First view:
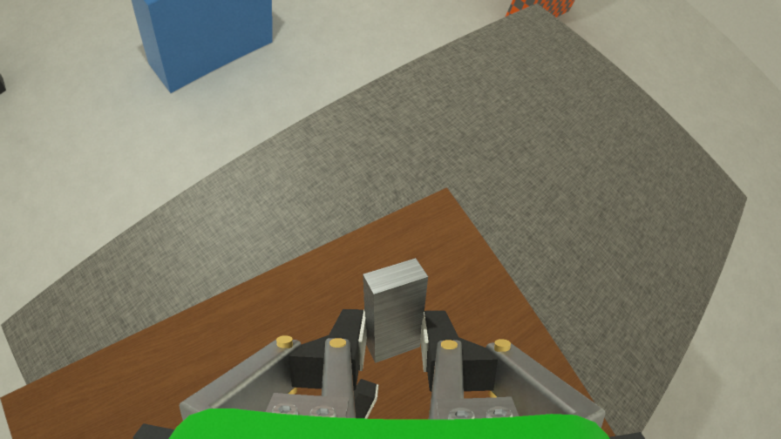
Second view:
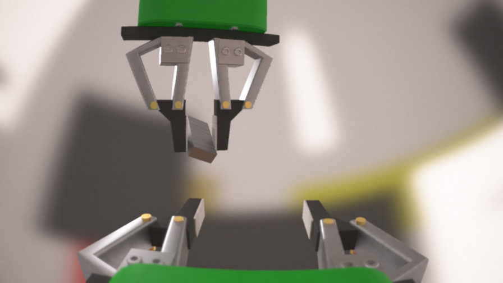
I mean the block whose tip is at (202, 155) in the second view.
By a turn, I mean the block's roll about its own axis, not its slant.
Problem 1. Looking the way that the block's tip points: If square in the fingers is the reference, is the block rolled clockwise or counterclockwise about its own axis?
counterclockwise
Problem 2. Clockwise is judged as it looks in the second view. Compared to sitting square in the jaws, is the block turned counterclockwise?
no
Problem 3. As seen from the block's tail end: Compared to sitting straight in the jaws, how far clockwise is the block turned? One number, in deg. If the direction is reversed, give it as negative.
-25
